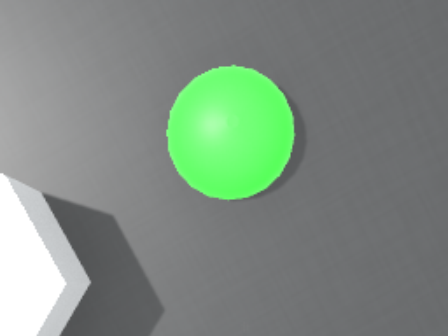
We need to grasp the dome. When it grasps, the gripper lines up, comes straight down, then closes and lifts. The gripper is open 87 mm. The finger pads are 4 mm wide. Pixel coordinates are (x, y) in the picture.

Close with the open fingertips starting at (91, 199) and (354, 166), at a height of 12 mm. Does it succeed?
No
